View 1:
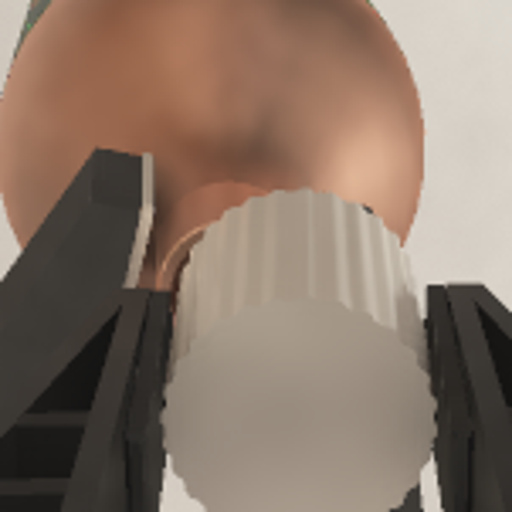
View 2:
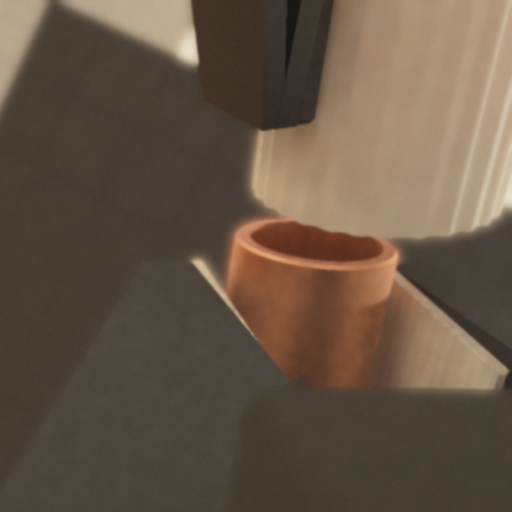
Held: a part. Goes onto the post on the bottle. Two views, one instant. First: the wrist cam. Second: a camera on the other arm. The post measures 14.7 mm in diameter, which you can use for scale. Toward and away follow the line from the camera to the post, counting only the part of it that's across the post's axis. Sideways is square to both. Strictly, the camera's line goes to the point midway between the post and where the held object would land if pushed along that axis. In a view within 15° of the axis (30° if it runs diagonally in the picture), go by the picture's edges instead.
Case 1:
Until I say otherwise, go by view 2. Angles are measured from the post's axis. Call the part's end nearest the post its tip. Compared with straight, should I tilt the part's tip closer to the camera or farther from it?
Closer to the camera.

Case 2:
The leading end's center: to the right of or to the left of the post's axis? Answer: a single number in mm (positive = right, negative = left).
4.0

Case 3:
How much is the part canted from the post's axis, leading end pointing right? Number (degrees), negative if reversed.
1.4

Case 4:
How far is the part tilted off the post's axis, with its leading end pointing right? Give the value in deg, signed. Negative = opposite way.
1.4

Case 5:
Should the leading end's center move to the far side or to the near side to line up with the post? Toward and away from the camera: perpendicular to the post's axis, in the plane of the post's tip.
Near side

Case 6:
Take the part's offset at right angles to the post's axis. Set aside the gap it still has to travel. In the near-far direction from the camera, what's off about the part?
It's too far from the camera.
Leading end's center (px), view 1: [298, 301]
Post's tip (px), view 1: [234, 294]
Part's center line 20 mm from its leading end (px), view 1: [298, 398]
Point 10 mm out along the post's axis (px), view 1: [241, 331]
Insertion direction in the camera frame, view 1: [-0.08, -0.33, 0.94]
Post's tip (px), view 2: [315, 240]
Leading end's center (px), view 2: [371, 192]
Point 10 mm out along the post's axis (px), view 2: [336, 134]
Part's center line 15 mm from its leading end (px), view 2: [404, 28]
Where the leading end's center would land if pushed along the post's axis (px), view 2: [362, 234]
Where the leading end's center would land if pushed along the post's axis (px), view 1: [294, 286]
